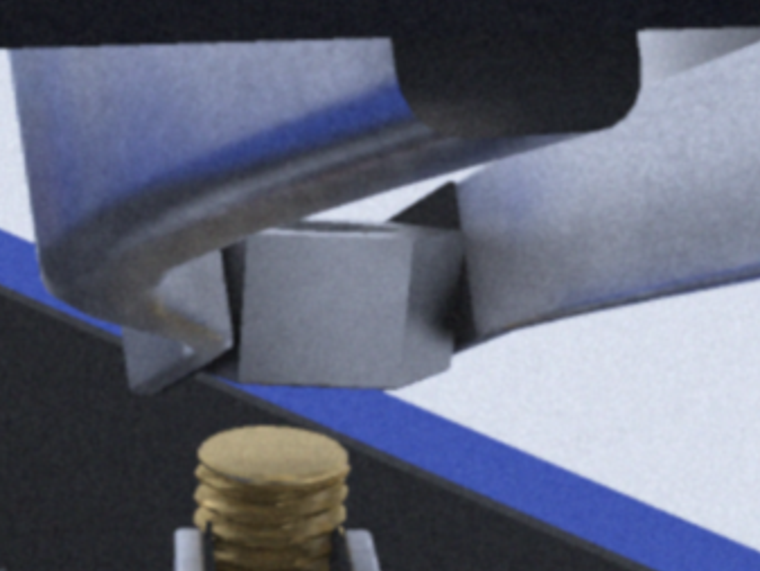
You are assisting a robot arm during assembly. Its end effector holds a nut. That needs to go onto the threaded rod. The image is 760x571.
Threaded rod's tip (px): [273, 449]
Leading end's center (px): [304, 365]
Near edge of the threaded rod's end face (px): [271, 474]
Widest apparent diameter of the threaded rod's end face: 141 px
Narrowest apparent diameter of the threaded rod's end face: 48 px
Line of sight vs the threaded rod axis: 70.2 degrees
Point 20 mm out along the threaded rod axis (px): [283, 253]
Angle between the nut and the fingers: 69.4 degrees

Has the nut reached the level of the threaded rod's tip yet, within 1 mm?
No
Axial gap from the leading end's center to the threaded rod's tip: 8.5 mm
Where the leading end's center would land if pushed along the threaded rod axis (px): [299, 445]
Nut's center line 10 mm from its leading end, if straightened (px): [310, 265]

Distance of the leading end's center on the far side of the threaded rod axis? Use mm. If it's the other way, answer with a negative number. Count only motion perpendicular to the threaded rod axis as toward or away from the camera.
+1.7

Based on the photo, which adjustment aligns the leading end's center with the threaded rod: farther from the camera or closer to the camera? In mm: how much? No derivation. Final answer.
Closer, 1.7 mm

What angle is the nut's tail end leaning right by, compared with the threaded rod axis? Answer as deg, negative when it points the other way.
+1.0

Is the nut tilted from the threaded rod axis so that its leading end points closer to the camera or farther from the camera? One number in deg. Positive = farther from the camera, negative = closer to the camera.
-7.5
